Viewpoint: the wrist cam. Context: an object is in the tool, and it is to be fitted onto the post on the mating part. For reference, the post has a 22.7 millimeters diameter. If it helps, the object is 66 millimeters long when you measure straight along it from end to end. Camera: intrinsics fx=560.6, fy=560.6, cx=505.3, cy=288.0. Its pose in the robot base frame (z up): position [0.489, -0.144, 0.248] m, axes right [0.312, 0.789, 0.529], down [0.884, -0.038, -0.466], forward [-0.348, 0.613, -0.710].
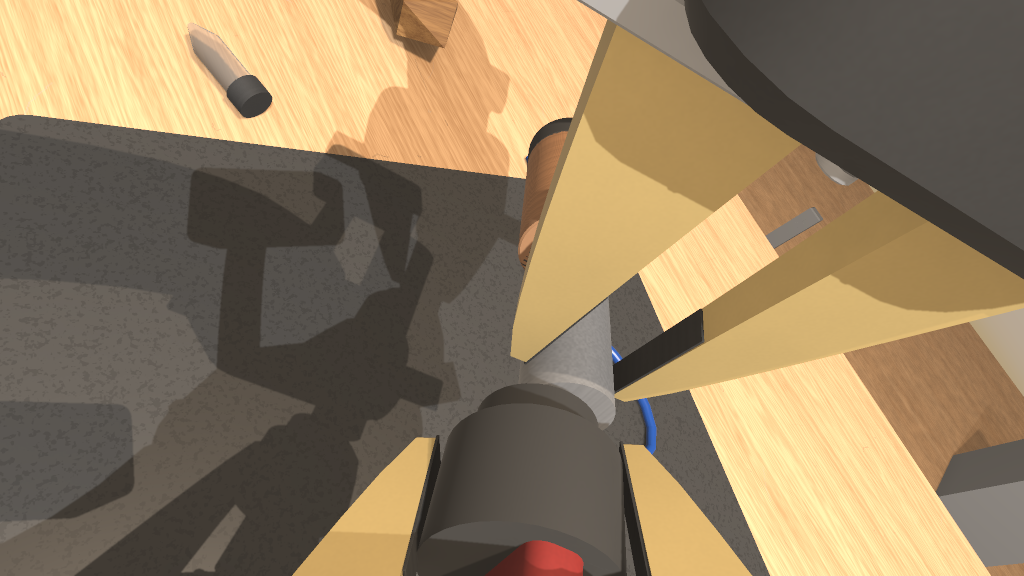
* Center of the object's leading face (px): (536, 425)
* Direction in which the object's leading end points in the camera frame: [0.13, -0.59, 0.80]
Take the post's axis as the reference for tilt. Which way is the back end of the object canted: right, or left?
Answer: It's canted left.
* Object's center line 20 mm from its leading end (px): (527, 504)
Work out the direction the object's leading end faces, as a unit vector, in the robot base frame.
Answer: [-0.76, 0.62, -0.22]
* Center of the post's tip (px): (565, 412)
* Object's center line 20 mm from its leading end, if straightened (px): (531, 511)
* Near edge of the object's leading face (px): (537, 382)
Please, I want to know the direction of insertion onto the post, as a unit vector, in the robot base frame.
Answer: [-0.83, 0.53, -0.14]
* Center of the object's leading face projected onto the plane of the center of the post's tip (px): (537, 412)
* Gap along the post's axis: 0.4 cm
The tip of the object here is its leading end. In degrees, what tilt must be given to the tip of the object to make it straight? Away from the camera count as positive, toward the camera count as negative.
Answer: -8°
